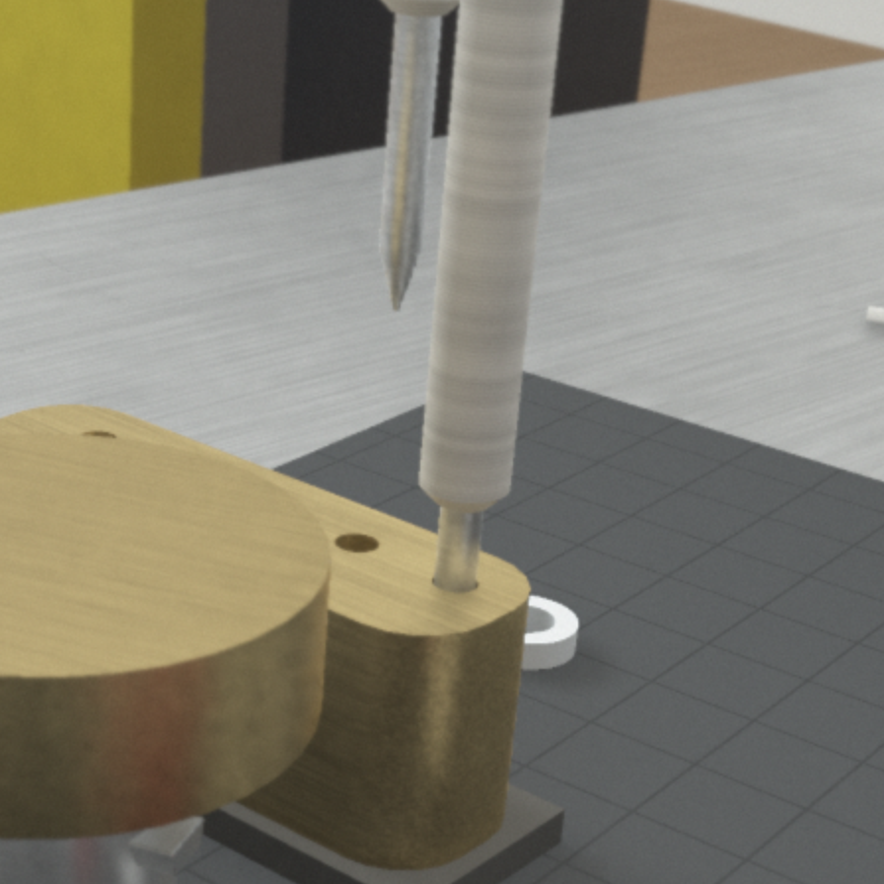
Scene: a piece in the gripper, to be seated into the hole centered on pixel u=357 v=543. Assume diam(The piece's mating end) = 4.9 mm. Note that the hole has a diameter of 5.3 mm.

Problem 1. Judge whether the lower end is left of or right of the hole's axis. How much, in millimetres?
Right, 2.5 mm

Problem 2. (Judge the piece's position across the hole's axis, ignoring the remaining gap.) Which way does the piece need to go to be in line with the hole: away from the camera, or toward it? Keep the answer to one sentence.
It needs to go toward the camera.

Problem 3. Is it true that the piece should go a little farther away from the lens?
No
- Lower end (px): [395, 309]
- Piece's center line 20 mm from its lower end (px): [409, 134]
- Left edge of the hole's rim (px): [334, 541]
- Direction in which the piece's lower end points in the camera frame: [-0.05, 0.89, 0.46]
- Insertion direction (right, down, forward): [-0.05, 0.89, 0.46]
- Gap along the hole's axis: 27.1 mm
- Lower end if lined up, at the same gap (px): [372, 322]
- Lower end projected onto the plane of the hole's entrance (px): [379, 527]
